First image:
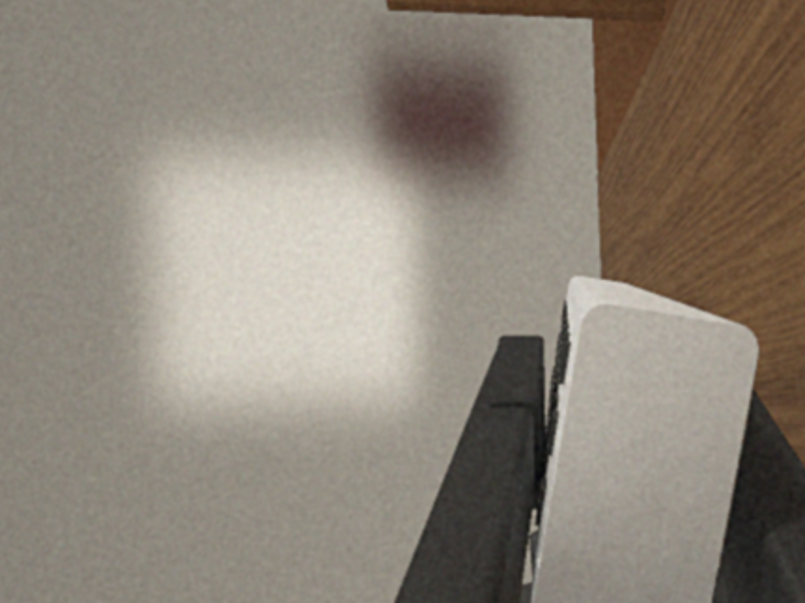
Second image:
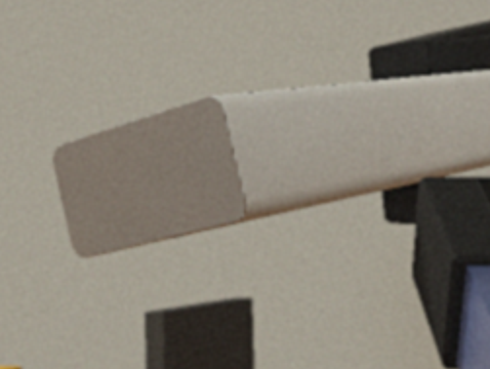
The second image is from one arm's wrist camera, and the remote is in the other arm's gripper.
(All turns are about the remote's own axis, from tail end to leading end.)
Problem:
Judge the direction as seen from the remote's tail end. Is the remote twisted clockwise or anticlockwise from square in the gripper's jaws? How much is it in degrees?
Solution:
10° clockwise

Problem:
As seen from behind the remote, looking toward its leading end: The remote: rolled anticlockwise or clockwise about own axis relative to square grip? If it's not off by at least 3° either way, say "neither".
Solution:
clockwise

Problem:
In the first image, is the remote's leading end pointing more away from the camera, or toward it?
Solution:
away

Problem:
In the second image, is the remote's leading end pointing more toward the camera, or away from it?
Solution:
toward
